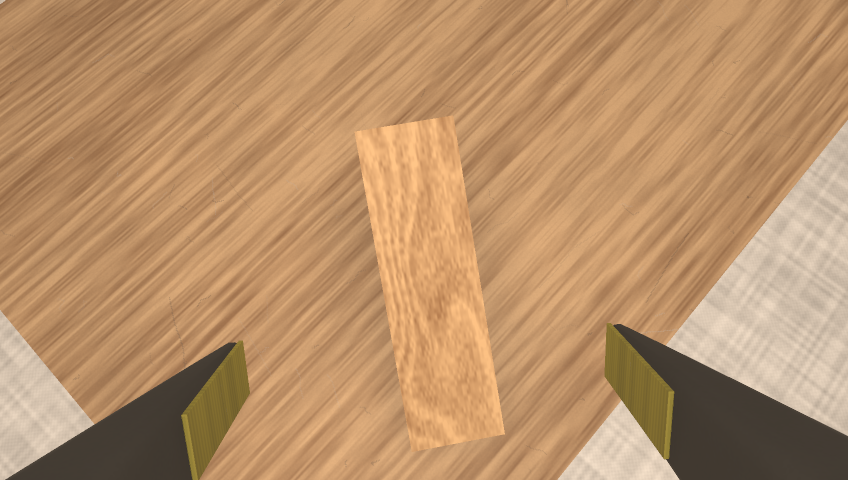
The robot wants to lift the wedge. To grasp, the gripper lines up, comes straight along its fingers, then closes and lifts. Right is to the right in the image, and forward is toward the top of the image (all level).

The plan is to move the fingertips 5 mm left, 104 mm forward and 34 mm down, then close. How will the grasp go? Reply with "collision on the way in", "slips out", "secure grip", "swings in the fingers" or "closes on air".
slips out
